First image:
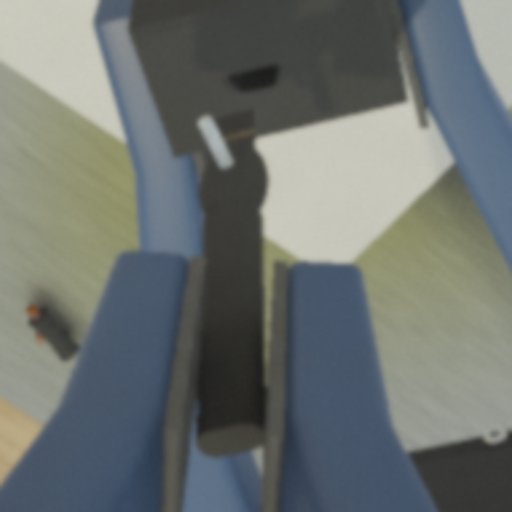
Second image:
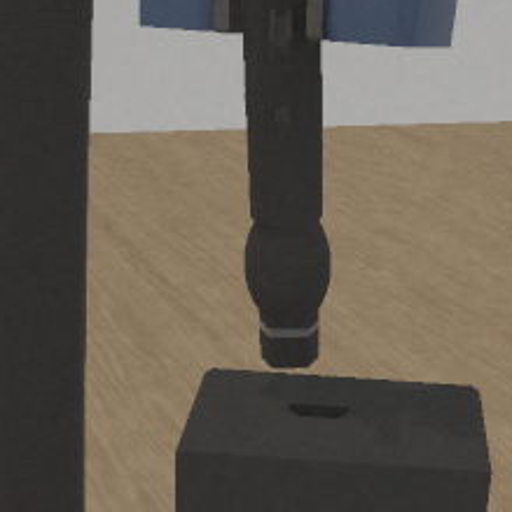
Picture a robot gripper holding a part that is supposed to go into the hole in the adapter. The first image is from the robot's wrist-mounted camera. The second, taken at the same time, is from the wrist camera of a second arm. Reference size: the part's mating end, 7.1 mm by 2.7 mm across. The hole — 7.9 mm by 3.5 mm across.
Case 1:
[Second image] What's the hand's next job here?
Tilt the part's rear end 3° to the right and 10° further from the camera, pivoting on its tip. Turn it 4° clockwise, as seen from its rear end. Move the part 3.8 mm to the right and 1.6 mm further from the camera. Then slide it straight in.
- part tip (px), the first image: (234, 120)
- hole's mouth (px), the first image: (255, 79)
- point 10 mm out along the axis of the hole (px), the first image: (255, 114)
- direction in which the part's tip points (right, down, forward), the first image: [-0.03, -0.63, 0.78]
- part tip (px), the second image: (289, 362)
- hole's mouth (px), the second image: (318, 411)
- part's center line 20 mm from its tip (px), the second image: (286, 212)
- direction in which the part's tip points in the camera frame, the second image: [-0.02, 0.83, 0.55]
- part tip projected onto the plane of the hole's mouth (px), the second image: (287, 415)
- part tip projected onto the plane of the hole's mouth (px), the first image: (235, 95)
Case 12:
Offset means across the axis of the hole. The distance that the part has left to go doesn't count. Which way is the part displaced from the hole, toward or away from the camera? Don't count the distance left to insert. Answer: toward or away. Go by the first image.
away
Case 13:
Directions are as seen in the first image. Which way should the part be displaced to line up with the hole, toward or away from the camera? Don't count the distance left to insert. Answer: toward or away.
toward
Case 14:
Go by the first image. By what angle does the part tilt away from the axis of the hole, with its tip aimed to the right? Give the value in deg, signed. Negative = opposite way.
-1
